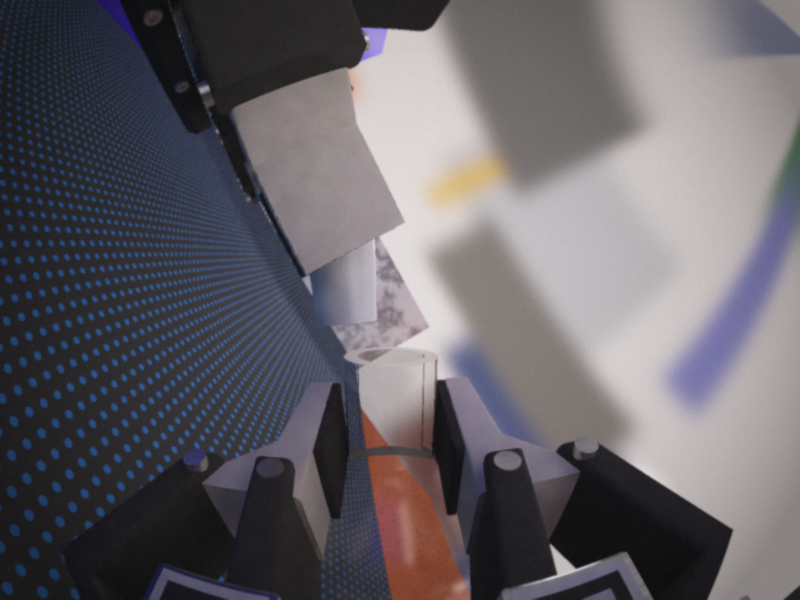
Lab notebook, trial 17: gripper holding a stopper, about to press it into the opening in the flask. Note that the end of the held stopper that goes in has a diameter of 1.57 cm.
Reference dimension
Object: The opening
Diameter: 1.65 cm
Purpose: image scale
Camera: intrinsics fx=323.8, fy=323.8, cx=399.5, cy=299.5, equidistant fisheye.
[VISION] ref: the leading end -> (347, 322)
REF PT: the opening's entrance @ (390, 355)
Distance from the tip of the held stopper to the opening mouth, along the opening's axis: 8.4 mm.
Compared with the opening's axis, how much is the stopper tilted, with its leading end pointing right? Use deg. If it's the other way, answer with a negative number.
5

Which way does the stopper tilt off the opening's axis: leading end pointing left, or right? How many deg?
5 deg right

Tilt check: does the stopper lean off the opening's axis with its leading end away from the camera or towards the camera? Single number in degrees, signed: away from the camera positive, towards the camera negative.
-3

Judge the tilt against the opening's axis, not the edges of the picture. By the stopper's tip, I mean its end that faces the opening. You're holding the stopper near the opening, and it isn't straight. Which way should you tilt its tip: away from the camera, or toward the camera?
away

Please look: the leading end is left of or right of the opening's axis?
left

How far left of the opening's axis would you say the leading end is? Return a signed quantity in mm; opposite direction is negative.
10.4

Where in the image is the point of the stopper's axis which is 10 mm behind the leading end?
(343, 280)

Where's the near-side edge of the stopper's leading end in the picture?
(345, 324)

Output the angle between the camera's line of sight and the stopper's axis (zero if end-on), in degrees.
87

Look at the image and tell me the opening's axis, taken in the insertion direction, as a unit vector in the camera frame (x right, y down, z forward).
[0.00, 1.00, 0.04]

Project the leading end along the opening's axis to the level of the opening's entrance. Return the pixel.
(348, 357)

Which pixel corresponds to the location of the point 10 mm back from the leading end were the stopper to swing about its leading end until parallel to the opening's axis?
(347, 279)

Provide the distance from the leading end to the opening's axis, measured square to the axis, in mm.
10.6
